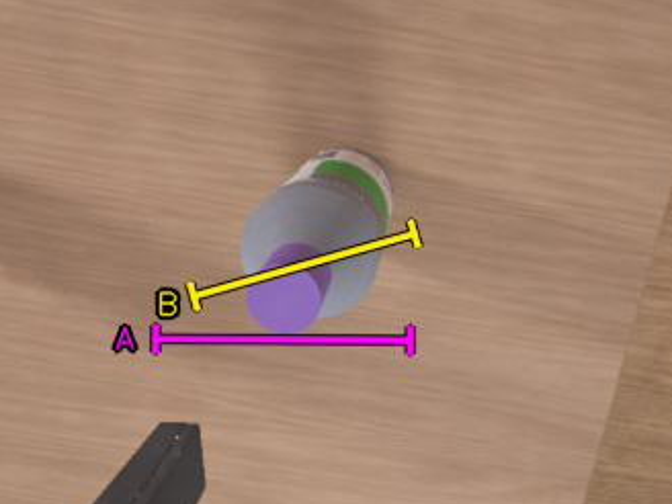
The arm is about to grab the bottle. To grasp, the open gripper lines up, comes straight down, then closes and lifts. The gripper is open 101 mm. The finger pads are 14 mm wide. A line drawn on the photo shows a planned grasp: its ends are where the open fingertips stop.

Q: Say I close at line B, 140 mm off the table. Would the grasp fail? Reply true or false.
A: false
